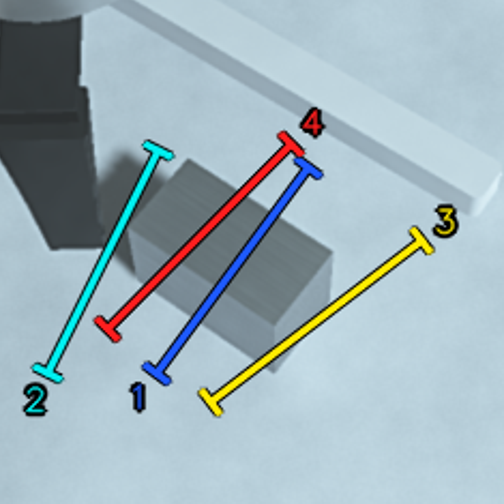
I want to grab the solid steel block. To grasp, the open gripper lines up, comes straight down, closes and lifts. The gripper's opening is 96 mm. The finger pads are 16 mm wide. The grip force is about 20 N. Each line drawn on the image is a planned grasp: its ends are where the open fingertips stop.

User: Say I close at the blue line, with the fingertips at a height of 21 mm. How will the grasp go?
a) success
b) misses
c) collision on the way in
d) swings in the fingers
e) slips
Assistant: a
